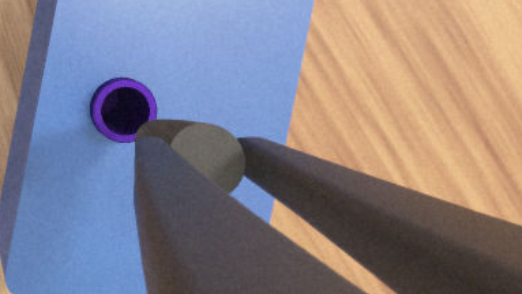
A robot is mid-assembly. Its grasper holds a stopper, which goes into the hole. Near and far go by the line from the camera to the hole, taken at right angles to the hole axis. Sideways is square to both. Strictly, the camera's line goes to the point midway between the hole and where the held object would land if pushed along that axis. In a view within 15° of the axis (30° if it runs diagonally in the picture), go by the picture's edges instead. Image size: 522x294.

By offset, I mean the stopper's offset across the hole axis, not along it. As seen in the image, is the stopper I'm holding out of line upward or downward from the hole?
downward
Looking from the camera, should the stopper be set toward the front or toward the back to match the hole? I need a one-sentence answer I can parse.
It should be set toward the front.
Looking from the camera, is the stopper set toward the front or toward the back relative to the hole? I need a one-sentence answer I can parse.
It is set toward the back.
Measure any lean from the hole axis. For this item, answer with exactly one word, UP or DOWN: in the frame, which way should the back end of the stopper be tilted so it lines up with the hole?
DOWN
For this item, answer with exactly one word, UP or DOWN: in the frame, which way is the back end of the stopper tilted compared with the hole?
UP
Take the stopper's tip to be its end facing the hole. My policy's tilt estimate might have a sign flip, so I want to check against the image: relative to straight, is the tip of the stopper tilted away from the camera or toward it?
The tip is tilted away from the camera.
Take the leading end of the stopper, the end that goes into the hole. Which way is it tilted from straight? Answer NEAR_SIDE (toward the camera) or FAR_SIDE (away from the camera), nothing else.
FAR_SIDE
